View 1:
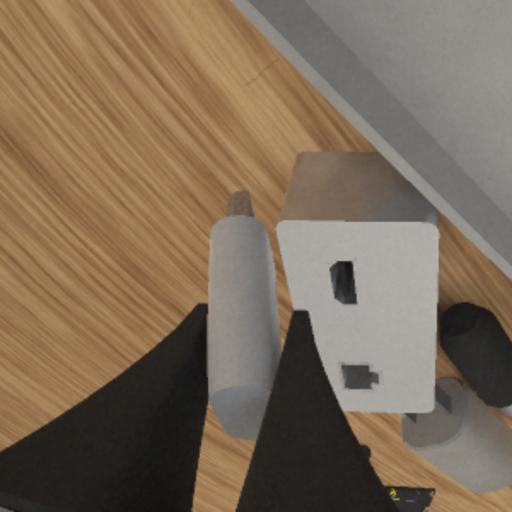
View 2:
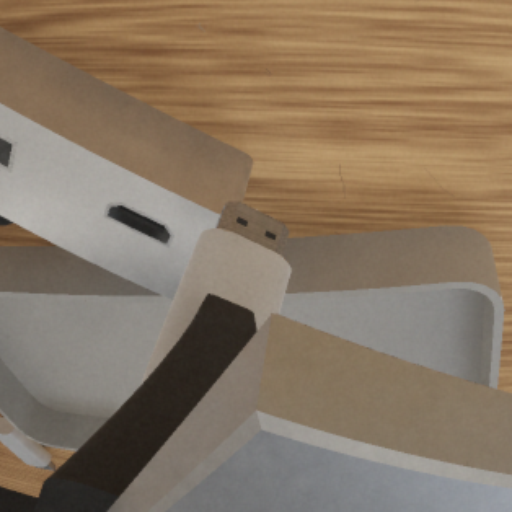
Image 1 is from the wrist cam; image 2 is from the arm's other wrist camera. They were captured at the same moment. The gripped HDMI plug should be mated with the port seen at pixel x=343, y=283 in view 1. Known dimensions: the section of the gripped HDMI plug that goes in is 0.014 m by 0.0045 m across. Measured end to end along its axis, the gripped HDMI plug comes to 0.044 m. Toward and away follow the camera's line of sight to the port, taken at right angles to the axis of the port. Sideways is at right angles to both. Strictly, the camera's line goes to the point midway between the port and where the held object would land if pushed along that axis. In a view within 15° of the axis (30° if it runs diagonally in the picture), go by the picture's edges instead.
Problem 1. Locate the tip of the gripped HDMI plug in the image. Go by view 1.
(243, 216)

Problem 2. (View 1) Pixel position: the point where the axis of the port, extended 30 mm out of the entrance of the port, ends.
(327, 400)

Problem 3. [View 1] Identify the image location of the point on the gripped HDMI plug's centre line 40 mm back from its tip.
(248, 391)

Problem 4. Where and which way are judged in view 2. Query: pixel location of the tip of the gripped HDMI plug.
(258, 216)

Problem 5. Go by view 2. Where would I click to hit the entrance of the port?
(139, 222)

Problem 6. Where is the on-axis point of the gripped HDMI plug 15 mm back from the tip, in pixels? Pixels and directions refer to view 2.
(236, 279)

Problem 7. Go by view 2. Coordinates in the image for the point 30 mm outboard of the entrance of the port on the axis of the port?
(93, 330)

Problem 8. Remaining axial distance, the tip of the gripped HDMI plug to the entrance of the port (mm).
1.8 mm

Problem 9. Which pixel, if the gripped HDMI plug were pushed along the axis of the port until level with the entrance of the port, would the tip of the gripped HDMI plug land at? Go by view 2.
(259, 211)

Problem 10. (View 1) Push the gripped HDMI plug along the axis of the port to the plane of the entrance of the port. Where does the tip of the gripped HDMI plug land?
(245, 210)

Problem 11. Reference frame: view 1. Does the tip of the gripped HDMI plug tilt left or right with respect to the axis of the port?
Left

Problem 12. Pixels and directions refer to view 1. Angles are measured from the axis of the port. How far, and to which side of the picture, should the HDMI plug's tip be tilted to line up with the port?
13° to the right

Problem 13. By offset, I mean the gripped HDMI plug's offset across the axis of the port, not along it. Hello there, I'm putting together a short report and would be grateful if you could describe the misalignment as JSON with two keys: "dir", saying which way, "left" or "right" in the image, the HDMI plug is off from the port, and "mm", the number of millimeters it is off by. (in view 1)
{"dir": "left", "mm": 23.5}

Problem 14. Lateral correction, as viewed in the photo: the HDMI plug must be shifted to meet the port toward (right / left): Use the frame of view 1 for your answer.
Right

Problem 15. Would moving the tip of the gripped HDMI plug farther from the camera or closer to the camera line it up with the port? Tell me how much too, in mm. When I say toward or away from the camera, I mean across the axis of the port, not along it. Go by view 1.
Farther, 15.1 mm

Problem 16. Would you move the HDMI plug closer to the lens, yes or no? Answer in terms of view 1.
No
